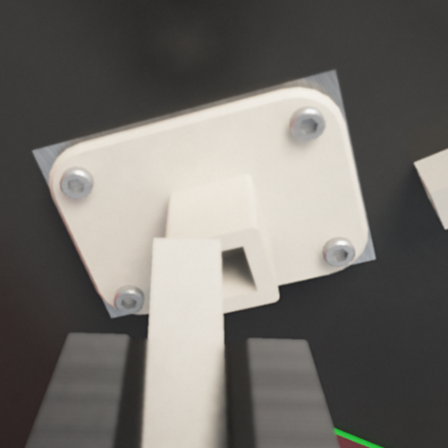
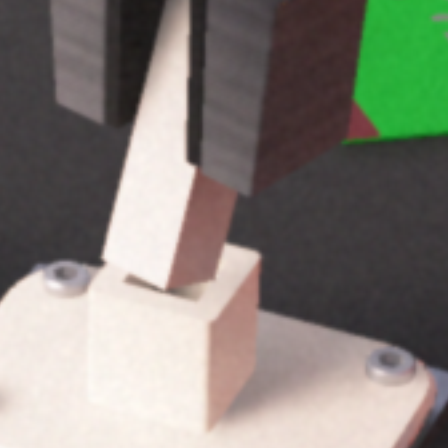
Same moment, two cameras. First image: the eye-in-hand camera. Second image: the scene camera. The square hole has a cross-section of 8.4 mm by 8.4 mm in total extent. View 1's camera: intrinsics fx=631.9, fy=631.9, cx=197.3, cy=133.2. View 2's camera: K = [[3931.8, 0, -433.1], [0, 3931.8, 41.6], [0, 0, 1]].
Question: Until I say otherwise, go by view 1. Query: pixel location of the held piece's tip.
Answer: x=186, y=256
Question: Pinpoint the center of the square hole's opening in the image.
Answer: x=222, y=275
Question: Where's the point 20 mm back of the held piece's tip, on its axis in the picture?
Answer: x=184, y=420
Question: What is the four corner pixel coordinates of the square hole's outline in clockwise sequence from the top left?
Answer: x=185, y=259, x=243, y=246, x=257, y=290, x=202, y=303
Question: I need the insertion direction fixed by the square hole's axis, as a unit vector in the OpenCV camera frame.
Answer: [0.01, -0.46, 0.89]
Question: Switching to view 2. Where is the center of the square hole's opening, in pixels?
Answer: x=175, y=271
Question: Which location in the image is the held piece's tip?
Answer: x=158, y=269
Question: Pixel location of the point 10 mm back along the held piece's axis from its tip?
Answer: x=182, y=177
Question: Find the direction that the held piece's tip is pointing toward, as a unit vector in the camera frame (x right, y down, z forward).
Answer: [-0.19, 0.94, 0.29]
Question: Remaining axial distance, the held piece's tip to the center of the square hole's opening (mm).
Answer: 7 mm
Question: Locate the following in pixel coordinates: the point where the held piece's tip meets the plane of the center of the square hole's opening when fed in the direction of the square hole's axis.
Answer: x=157, y=326
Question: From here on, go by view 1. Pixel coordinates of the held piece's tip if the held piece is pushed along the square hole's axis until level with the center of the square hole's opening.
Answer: x=187, y=224
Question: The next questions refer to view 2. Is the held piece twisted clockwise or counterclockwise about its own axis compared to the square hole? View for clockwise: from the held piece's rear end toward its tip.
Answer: clockwise
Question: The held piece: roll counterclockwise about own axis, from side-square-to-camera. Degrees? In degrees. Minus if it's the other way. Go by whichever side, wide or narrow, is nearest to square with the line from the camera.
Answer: -35
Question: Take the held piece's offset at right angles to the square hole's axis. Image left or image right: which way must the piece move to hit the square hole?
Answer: Image right
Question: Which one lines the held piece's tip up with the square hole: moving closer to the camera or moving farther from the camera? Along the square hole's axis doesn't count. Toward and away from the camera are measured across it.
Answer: farther
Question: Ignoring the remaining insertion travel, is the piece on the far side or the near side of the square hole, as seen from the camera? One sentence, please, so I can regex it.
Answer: It is on the near side.
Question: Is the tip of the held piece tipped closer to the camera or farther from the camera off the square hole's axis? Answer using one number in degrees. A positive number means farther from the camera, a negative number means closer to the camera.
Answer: -16
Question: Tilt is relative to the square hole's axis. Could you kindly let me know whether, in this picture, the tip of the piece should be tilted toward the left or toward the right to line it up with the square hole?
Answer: The tip should be tilted toward the right.
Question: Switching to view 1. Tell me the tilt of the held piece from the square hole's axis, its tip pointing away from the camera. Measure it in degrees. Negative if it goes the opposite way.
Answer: -20
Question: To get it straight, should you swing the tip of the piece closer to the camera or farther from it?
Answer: farther
